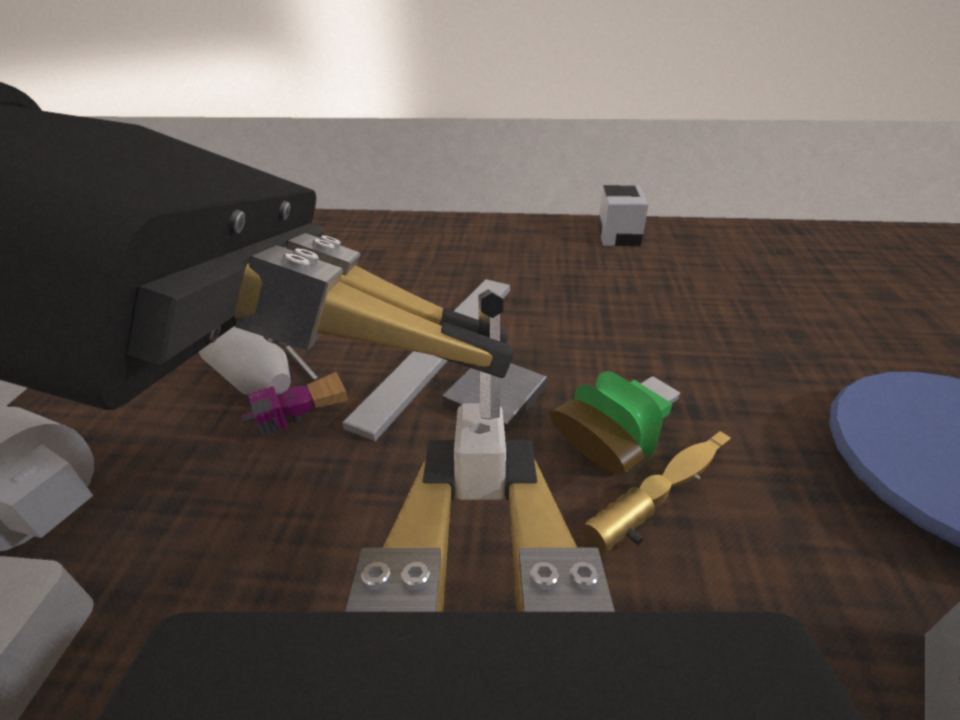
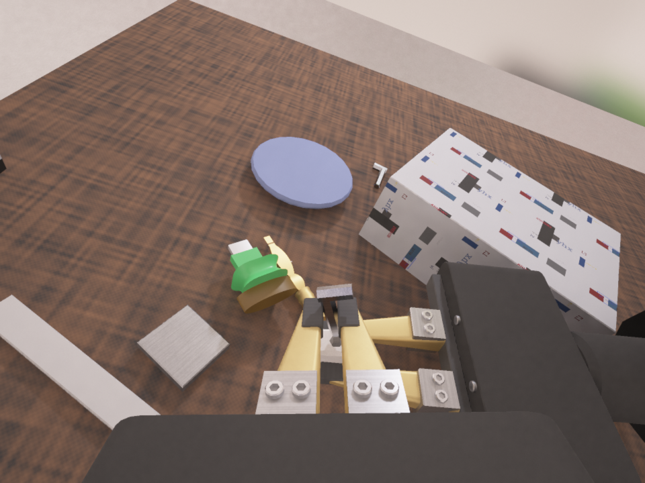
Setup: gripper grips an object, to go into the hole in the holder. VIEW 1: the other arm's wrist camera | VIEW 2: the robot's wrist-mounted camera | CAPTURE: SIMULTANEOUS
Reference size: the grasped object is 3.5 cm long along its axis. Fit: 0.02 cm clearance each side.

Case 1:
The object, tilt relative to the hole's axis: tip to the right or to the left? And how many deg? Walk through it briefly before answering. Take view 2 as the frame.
Tip at (336, 331)
30 mm back along its center line: (326, 296)
If it were straight, that would be at (336, 296)
The difference has a component of 10.6 px to the left
At about 2.4 px/mm, that's 10.6 / 2.4 = 4.4 mm
Its back end leans asin(4.4 / 30) = 8° that way, so its tip points to the right
So: right, 8°
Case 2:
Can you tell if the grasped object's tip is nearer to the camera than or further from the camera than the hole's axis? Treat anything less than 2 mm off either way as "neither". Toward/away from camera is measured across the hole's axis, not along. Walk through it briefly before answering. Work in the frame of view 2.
View 2: tip at (336, 331), hole at (336, 340)
View 1: tip at (489, 416), hole at (479, 428)
Let g be the gap along the axis, d the offset away from view 2's camera, and s the offset to the right in view 2
s ≈ 0.1 mm
In view 2 it looks 4.3 mm out along the axis: 0.46 g + 0.89 d = 4.3
In view 1 it looks 3.3 mm out along the axis: 0.89 g + 0.01 d - 0.46 s = 3.3
Solving: g = 3.7 mm, d = 2.9 mm
So: further
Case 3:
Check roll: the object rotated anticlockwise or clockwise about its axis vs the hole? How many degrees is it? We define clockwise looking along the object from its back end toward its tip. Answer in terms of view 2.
anticlockwise, 3°
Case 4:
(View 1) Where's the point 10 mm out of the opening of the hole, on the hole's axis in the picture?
(479, 395)
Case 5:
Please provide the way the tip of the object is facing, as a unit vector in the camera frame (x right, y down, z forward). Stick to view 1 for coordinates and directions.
[0.01, 0.98, 0.20]
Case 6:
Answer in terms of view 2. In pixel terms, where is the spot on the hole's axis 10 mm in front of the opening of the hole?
(336, 330)
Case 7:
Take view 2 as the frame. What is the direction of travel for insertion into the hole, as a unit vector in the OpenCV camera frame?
[0.03, 0.68, 0.73]
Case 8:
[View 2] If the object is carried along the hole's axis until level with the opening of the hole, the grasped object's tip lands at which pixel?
(336, 335)
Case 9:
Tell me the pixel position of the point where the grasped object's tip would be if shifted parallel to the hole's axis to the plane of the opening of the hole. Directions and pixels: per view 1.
(489, 428)
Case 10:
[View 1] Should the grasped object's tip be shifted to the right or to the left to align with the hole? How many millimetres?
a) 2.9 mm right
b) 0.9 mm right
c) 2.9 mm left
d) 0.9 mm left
c
